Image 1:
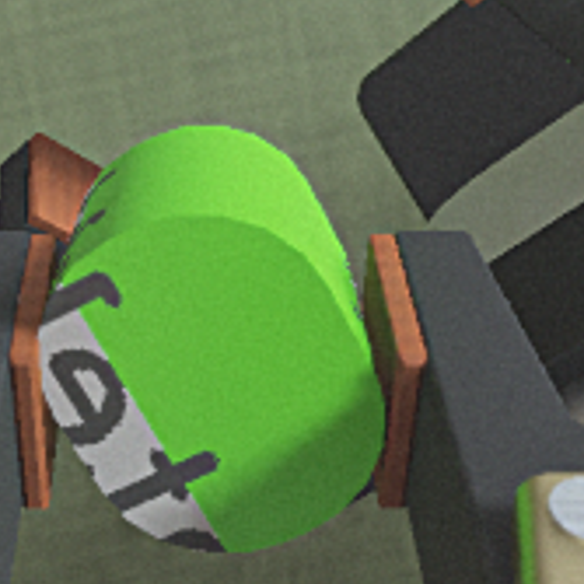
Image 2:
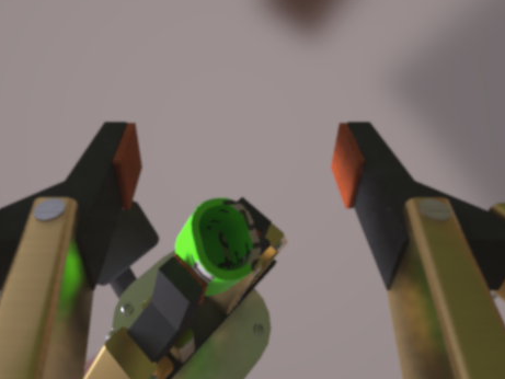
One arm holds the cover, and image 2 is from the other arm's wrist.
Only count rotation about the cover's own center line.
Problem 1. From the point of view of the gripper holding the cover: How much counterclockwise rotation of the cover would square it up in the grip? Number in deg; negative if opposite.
-29

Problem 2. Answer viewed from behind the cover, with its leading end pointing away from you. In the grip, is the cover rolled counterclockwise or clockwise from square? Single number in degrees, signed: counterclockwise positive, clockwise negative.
29

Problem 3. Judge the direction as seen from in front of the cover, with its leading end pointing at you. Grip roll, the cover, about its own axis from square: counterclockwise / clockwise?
clockwise
